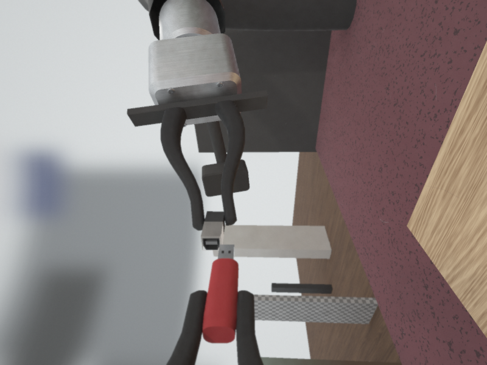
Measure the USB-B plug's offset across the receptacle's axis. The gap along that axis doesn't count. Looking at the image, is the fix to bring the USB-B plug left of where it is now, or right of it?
The fix is to bring it left.

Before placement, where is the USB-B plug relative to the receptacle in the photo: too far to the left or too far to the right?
It's too far to the right.

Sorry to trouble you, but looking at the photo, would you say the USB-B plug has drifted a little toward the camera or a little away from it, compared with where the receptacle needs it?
away
